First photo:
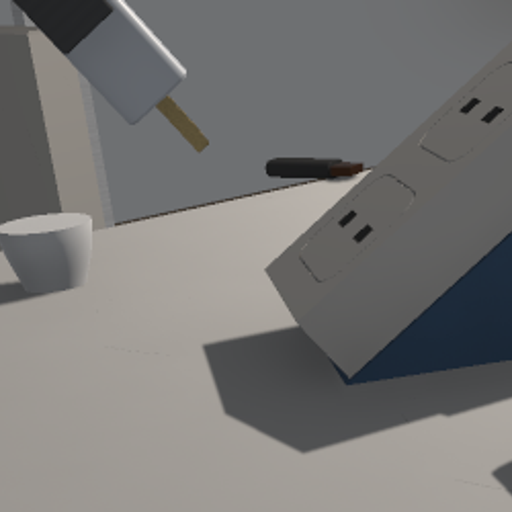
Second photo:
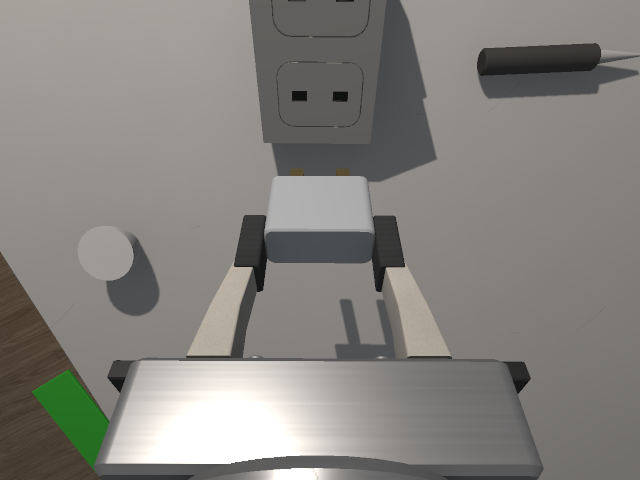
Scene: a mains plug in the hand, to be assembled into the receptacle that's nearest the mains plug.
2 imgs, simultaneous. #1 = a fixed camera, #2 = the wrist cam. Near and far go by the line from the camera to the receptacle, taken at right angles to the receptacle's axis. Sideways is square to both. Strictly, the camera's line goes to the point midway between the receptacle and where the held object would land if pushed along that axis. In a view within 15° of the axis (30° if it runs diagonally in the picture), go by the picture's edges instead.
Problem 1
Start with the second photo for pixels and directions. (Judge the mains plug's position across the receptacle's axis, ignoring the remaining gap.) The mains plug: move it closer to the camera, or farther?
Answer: Closer
